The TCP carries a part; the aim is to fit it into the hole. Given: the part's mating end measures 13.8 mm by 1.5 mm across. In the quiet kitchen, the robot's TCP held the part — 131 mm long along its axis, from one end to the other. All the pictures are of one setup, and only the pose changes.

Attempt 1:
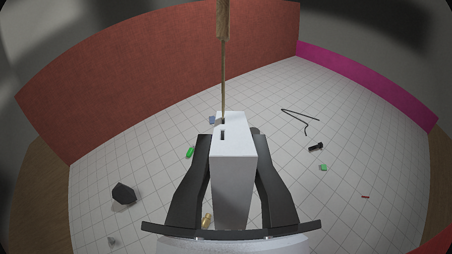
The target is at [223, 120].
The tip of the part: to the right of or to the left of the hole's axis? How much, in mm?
Right, 0.2 mm
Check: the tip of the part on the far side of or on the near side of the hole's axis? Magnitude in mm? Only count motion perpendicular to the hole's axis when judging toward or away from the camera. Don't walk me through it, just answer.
Far side, 2.5 mm

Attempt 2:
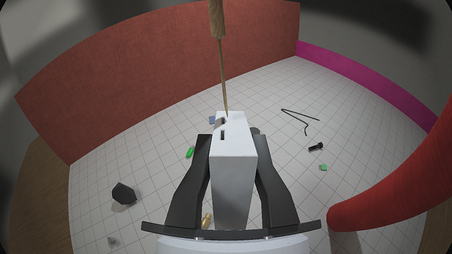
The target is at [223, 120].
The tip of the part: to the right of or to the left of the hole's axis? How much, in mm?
Right, 2.7 mm
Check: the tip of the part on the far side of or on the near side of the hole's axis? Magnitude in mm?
Far side, 4.4 mm

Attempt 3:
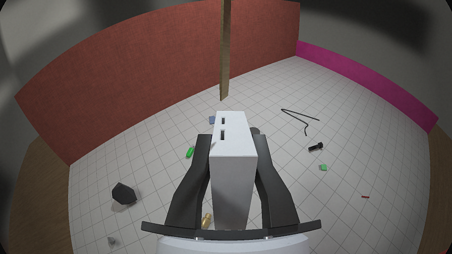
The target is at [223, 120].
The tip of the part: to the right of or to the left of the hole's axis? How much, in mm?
Right, 0.8 mm
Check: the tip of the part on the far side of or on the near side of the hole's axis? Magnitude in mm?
Near side, 31.0 mm
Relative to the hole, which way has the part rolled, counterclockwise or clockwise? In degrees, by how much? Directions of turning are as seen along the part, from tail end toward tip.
Clockwise, 16 degrees

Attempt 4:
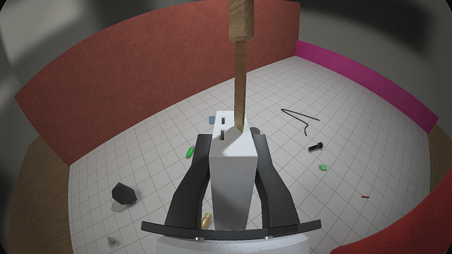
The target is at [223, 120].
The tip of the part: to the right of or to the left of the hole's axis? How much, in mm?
Right, 11.8 mm
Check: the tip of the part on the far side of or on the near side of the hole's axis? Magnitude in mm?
Near side, 16.5 mm
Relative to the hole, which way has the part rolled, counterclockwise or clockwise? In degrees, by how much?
Counterclockwise, 21 degrees

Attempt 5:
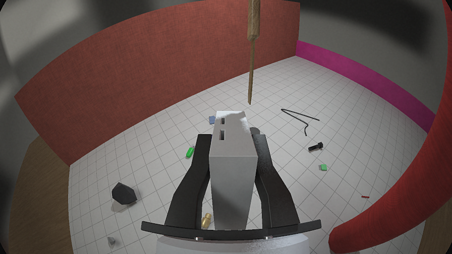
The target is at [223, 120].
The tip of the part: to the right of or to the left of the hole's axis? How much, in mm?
Right, 22.2 mm
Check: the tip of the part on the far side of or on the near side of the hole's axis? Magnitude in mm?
Far side, 24.5 mm

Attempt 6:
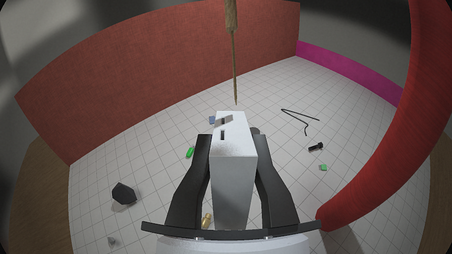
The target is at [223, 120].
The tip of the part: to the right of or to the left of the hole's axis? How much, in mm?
Right, 10.3 mm
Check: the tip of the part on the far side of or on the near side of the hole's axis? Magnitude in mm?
Far side, 11.2 mm

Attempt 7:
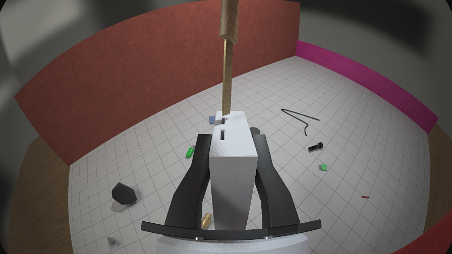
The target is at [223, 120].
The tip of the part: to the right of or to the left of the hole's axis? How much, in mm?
Right, 2.6 mm
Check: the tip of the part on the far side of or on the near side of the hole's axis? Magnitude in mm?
Far side, 0.1 mm

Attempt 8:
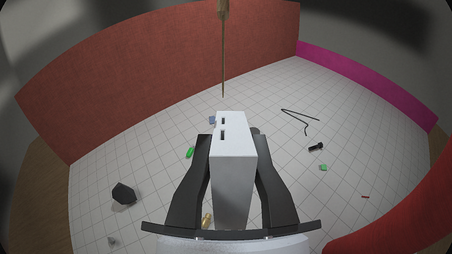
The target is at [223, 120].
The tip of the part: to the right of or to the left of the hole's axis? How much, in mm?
0.0 mm
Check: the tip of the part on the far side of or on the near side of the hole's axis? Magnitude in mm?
0.0 mm
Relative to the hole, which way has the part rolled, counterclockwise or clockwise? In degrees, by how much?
0 degrees
